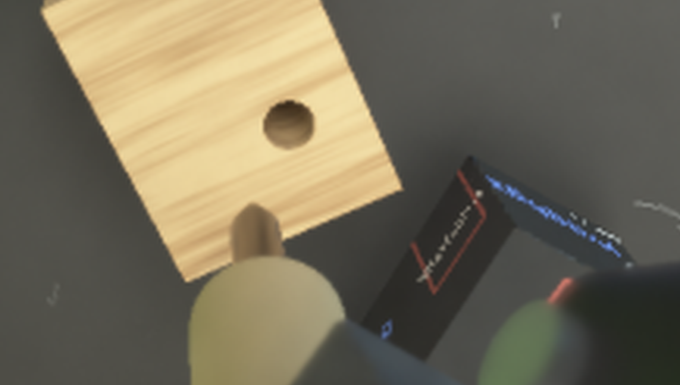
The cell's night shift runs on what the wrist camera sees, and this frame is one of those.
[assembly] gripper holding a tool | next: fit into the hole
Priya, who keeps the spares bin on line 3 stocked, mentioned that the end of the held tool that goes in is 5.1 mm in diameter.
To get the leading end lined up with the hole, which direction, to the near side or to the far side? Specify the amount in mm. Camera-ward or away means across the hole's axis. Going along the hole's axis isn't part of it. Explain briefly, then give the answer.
Leading end at (252, 204), hole at (289, 125)
Gap along the axis ≈ 6.9 mm
Pushed straight in, it lands at (247, 181)
Its miss has a component of 44.5 px to the far side
Scale that way ≈ 8.6 px/mm
Offset = 44.5 / 8.6 = 5.2 mm
Answer: Near side, 5.2 mm
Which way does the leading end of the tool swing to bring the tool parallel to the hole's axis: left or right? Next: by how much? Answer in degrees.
Left, 1°
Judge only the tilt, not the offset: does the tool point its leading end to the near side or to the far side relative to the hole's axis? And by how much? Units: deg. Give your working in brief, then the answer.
If it were straight, the tool would be seen about 22° from end-on
It's seen about 20° from end-on
Its rear end leans 22 - 20 = 2° to the near side, so its leading end points to the far side
Answer: Far side, 2°
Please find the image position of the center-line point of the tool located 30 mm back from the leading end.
(267, 327)
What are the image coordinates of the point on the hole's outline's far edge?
(295, 149)
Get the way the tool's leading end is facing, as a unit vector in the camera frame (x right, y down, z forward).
[-0.05, -0.54, 0.84]
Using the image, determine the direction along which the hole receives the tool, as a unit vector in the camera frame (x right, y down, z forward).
[-0.08, -0.56, 0.82]
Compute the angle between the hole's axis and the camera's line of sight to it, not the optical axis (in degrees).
19°
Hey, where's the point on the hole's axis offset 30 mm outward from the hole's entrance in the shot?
(323, 232)
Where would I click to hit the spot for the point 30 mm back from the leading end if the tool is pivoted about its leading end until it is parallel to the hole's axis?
(278, 333)
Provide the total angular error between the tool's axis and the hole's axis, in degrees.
2°
